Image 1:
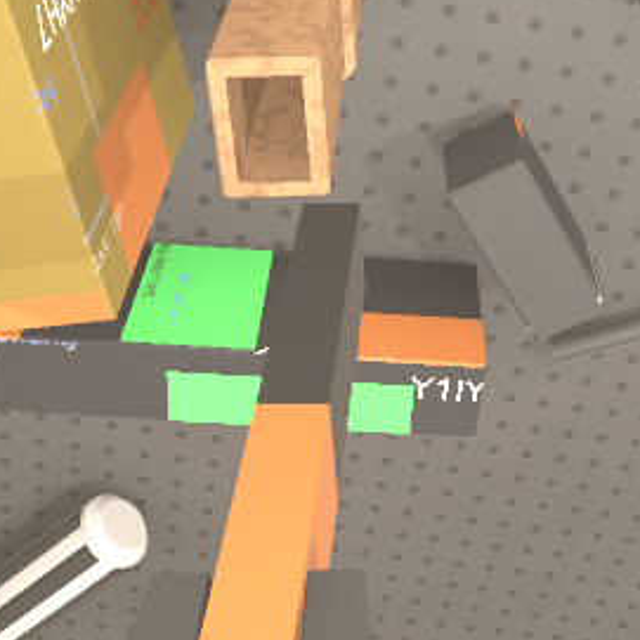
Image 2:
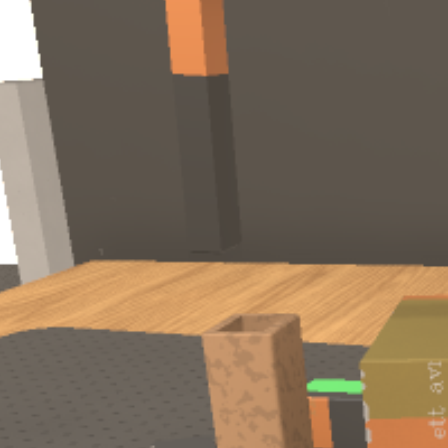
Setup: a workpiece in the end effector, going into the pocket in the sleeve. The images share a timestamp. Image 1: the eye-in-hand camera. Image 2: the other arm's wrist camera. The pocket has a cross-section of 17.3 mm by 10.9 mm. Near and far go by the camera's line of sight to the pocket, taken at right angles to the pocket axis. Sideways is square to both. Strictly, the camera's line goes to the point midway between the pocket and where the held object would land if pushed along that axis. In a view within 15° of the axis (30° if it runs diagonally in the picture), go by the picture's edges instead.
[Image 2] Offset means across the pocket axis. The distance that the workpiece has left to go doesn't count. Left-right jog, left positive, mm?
-6 mm
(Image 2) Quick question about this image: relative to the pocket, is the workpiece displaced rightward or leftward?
It's displaced leftward.
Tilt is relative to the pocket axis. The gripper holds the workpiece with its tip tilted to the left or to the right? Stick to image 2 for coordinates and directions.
The tip is tilted to the left.
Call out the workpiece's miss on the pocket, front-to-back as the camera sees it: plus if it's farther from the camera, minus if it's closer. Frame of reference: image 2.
+12 mm
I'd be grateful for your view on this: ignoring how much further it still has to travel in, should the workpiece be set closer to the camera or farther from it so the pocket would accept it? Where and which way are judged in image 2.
closer
